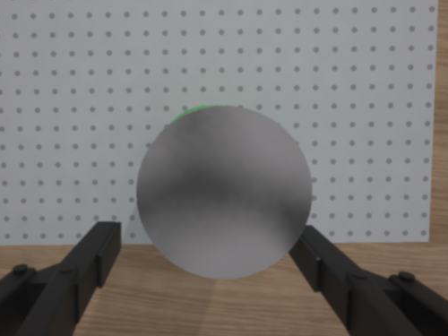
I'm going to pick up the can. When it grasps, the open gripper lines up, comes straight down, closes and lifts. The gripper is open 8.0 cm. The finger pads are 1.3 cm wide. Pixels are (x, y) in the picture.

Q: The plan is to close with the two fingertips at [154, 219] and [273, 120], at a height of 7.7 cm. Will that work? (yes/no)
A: yes
